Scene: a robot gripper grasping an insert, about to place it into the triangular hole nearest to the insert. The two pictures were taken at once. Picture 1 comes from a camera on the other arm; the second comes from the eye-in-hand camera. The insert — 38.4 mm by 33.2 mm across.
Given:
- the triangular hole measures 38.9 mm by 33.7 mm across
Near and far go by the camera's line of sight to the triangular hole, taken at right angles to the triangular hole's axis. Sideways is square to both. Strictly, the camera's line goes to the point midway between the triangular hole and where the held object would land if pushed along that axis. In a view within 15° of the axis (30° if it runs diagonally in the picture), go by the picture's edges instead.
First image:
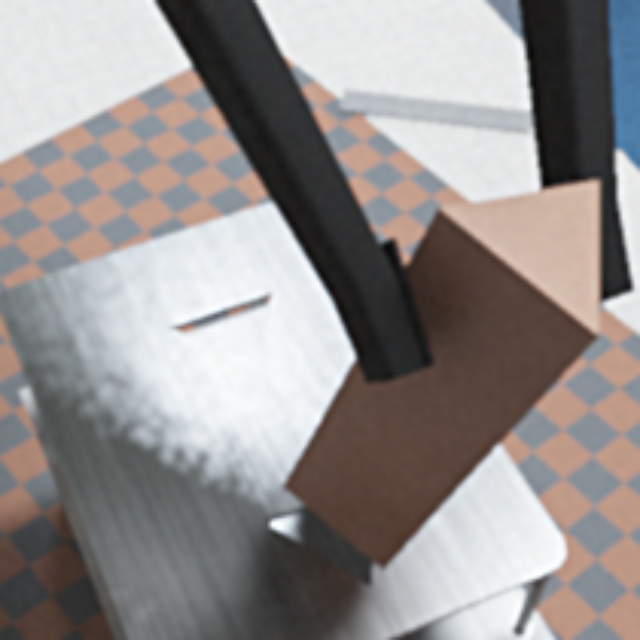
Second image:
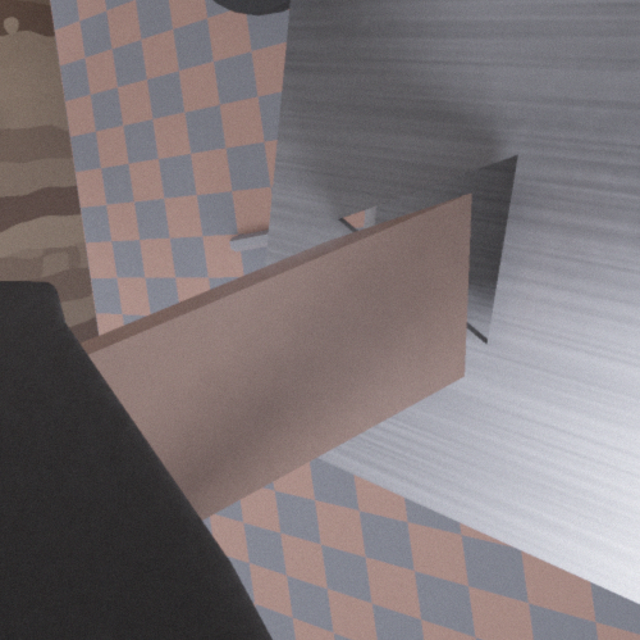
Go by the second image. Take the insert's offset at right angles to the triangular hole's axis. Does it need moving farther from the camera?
No.

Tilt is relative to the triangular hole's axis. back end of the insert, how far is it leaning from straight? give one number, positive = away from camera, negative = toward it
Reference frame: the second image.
+17°

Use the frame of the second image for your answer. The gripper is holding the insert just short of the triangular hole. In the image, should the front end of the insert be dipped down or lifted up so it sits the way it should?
down

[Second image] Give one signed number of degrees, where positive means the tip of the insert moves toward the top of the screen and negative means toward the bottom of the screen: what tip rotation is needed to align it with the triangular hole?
-3

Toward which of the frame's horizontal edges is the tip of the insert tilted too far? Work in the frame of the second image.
Toward the top edge

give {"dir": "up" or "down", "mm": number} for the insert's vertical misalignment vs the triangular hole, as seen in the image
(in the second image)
{"dir": "down", "mm": 3.9}
